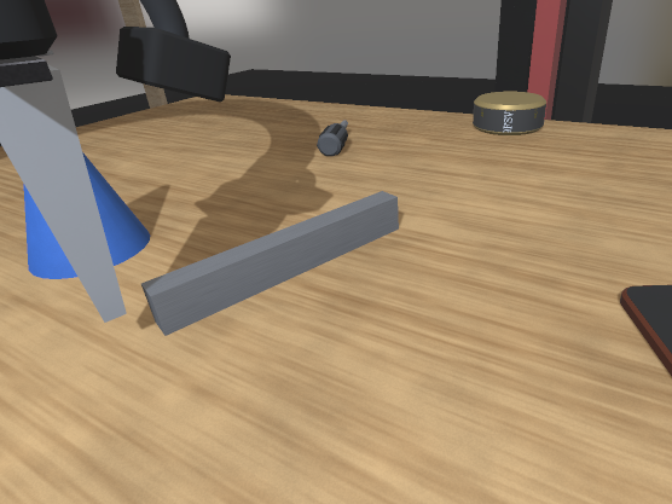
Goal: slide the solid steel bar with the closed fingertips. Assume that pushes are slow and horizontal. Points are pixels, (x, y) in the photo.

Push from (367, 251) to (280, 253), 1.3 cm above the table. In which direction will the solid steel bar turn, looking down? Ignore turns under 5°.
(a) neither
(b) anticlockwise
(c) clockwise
a

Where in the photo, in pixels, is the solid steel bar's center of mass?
(291, 251)
